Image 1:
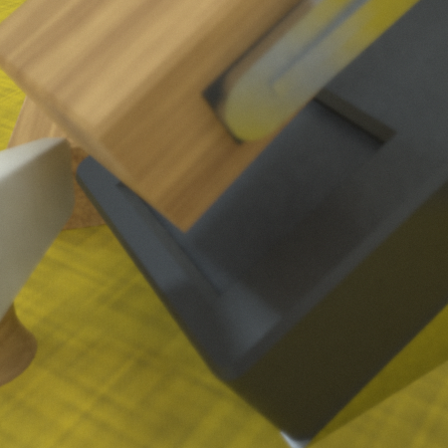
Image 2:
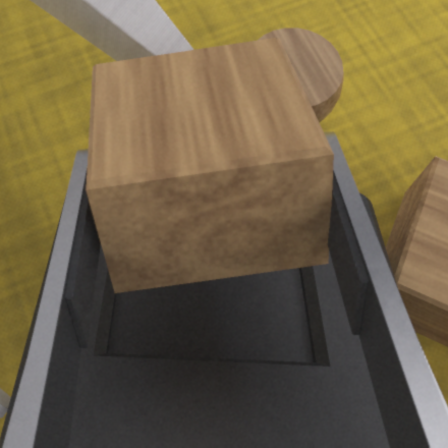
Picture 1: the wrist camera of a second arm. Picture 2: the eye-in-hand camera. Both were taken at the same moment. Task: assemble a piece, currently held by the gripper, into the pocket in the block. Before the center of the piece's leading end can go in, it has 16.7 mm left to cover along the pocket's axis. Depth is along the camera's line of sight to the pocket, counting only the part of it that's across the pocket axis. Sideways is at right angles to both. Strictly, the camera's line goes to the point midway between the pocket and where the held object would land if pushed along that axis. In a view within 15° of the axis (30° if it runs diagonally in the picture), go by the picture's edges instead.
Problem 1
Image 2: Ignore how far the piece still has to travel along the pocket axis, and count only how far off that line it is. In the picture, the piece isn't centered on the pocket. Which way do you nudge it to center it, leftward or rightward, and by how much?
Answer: Rightward, 1.1 mm
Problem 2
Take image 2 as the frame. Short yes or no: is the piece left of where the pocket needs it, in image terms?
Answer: Yes
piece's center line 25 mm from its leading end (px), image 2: [195, 101]
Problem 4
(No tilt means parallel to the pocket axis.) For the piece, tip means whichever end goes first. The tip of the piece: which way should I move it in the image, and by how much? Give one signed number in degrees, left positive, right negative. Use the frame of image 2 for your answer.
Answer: 7°
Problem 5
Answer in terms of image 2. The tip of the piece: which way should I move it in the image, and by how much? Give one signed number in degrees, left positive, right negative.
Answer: 7°
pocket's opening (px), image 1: [244, 161]
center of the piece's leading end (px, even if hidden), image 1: [199, 106]
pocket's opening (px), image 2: [210, 270]
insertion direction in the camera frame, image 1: [0.40, 0.62, 0.68]
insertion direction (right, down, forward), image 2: [0.01, 0.78, 0.62]
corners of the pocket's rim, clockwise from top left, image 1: [126, 183], [267, 62], [382, 135], [214, 289]
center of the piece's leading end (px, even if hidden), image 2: [208, 209]
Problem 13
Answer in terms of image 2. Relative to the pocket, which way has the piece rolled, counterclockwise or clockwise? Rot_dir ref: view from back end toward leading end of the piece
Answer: counterclockwise
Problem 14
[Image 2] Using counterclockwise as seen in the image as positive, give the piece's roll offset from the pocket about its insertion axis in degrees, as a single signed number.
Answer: 7
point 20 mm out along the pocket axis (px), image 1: [190, 88]
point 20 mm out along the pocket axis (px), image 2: [214, 199]
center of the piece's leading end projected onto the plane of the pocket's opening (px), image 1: [243, 166]
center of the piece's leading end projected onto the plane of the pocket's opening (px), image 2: [205, 267]
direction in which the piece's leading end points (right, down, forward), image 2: [0.13, 0.78, 0.61]
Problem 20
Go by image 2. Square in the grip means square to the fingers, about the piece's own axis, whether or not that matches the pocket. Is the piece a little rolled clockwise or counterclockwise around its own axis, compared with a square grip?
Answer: counterclockwise
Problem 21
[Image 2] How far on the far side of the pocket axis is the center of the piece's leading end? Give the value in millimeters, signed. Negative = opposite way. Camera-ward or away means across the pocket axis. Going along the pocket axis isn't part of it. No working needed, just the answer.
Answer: +0.7
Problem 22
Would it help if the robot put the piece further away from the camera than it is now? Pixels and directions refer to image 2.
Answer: No
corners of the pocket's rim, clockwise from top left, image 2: [127, 203], [294, 209], [317, 356], [105, 346]
